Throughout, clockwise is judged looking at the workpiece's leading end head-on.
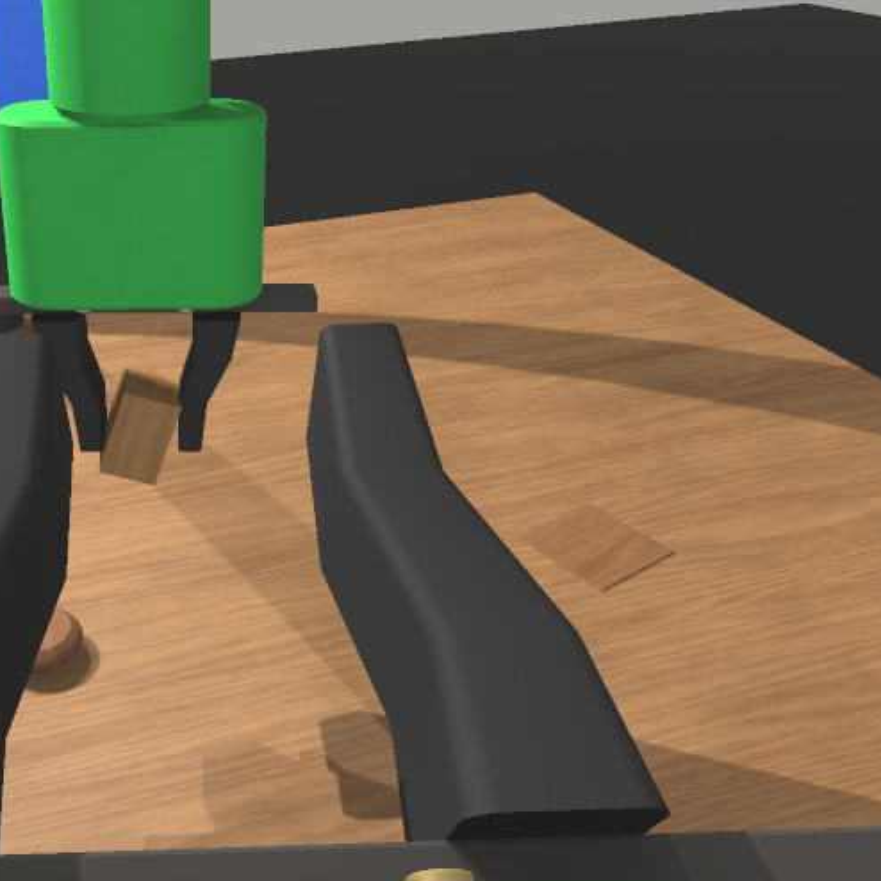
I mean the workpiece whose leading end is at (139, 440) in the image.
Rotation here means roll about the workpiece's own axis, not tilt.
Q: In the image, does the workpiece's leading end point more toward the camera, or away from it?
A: toward
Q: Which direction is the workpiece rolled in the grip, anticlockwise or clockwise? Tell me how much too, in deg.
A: 18 degrees clockwise
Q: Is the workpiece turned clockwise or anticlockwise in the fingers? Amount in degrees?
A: 18 degrees clockwise
